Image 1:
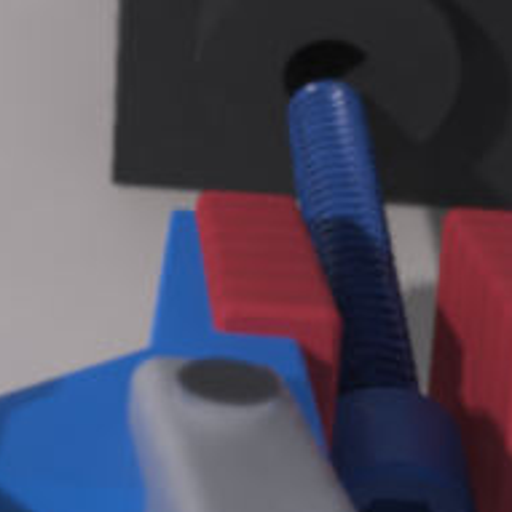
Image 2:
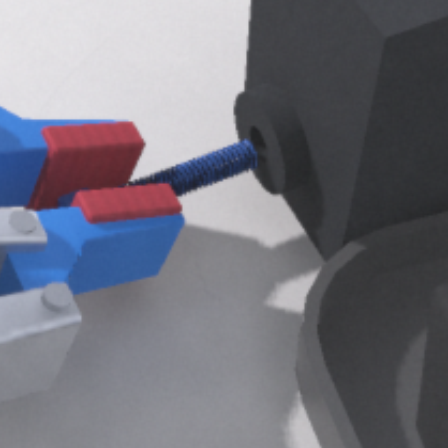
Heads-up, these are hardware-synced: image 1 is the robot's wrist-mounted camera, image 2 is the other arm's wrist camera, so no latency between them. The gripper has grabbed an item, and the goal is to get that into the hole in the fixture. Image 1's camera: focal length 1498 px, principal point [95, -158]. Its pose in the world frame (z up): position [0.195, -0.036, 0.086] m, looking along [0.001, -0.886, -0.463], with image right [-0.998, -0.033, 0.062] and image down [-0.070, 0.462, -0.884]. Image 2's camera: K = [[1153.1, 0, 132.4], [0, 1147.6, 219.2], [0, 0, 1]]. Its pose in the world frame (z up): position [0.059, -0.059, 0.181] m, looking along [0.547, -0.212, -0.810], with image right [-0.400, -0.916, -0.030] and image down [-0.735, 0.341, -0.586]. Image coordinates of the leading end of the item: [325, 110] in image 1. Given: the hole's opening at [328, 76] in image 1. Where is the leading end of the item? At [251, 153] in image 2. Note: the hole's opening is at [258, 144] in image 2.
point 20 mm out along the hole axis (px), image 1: [360, 260]
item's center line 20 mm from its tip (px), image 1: [357, 301]
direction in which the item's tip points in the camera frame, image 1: [0.03, -0.47, 0.88]
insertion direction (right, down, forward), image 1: [0.03, -0.46, 0.89]
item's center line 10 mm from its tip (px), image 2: [202, 171]
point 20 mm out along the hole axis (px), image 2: [159, 180]
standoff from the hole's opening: 1.4 mm
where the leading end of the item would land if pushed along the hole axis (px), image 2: [257, 151]
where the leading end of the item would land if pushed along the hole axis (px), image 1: [324, 99]
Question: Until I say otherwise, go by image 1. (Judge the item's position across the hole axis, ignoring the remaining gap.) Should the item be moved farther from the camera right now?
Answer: No
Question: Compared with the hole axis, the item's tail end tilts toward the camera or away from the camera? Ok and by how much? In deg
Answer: 0°
